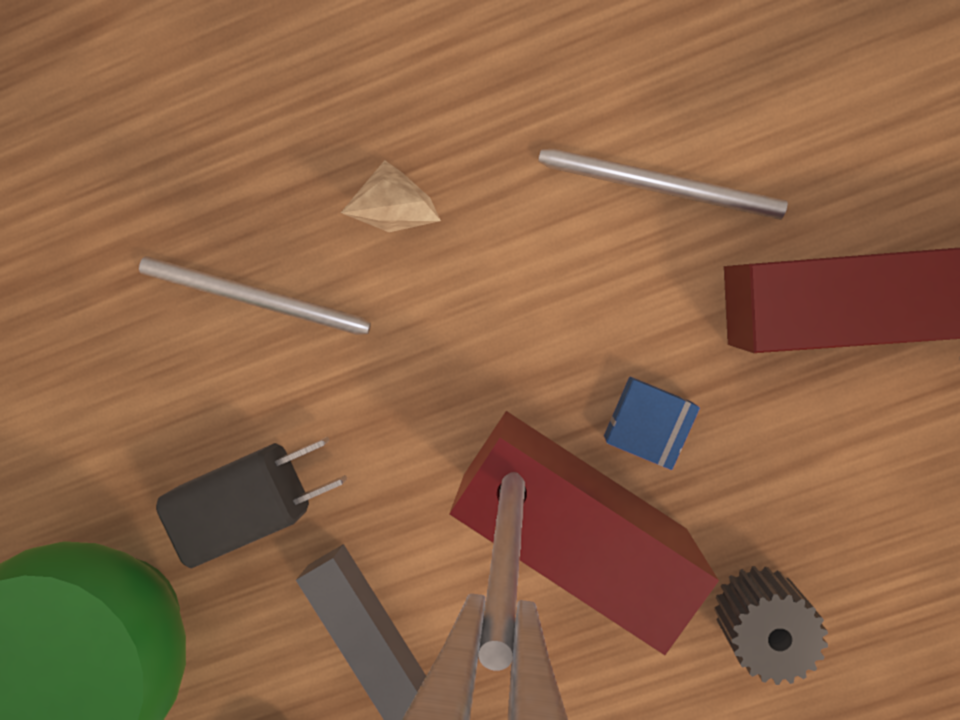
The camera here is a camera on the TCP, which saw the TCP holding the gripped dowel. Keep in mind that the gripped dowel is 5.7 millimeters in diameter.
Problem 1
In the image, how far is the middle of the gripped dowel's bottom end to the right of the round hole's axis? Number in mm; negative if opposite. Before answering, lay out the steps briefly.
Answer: Leading end at x=513, y=478, round hole at x=511, y=493
Gap along the axis ≈ 0.5 mm
Pushed straight in, it lands at x=513, y=478
Its miss has a component of 1.8 px to the right
Scale that way ≈ 3.97 px/mm
Offset = 1.8 / 3.97 = 0.5 mm
So: 0.5
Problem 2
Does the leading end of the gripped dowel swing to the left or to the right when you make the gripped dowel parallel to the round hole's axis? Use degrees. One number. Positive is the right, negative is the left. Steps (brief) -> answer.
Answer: Leading end at x=513, y=478
50 mm back along its center line: x=502, y=585
If it were straight, that would be at x=506, y=541
The difference has a component of 4.2 px to the left
At about 5.22 px/mm, that's 4.2 / 5.22 = 0.8 mm
Its rear end leans asin(0.8 / 50) = 1° that way, so its leading end points to the right
So: -1
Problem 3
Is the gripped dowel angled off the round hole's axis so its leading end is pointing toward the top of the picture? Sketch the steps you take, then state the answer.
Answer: Leading end at x=513, y=478
50 mm back along its center line: x=502, y=585
If it were straight, that would be at x=506, y=541
The difference has a component of 46.1 px toward the bottom of the picture
At about 5.08 px/mm, that's 46.1 / 5.08 = 9.1 mm
Its rear end leans asin(9.1 / 50) = 10° that way, so its leading end points toward the top of the picture
So: yes
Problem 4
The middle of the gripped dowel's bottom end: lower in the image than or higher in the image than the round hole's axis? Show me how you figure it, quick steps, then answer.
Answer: Leading end at x=513, y=478, round hole at x=511, y=493
Gap along the axis ≈ 0.5 mm
Pushed straight in, it lands at x=513, y=478
Its miss has a component of 15.7 px toward the top of the picture
Scale that way ≈ 3.89 px/mm
Offset = 15.7 / 3.89 = 4.0 mm
So: higher
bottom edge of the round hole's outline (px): x=511, y=508
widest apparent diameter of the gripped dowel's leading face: 14 px
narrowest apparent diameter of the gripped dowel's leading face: 13 px
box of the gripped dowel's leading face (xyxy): [506, 471, 520, 485]
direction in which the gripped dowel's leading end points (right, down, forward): [0.08, -0.27, 0.96]
